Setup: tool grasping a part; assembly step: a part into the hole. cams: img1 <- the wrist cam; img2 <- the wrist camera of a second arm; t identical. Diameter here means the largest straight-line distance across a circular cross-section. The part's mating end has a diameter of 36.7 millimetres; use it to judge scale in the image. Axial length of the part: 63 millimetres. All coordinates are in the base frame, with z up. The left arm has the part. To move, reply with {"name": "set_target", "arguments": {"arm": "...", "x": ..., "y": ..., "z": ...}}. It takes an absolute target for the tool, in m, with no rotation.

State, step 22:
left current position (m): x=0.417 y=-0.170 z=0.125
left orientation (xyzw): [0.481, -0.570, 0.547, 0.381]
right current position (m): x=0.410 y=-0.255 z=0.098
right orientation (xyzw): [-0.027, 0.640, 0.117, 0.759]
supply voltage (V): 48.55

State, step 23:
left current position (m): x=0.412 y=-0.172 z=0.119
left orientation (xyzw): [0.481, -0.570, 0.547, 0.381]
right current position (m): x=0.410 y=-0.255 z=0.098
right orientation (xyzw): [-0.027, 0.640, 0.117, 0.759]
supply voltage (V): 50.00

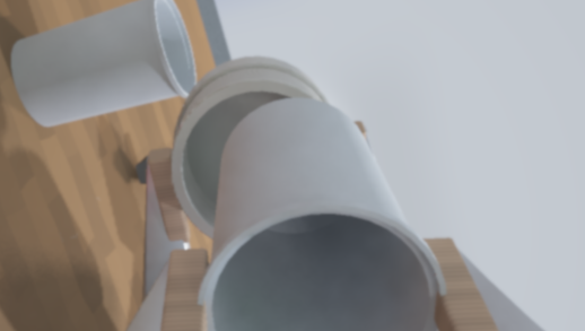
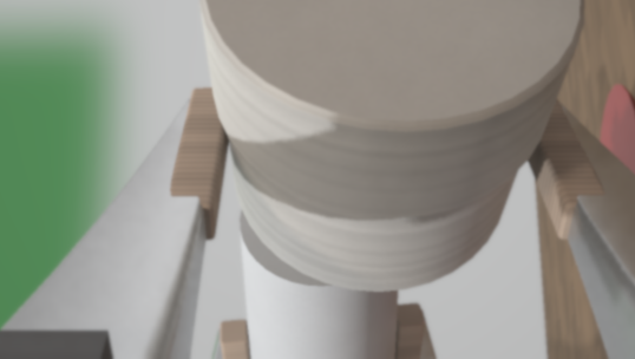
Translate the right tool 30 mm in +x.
{"name": "set_target", "arguments": {"arm": "right", "x": 0.440, "y": -0.255, "z": 0.098}}
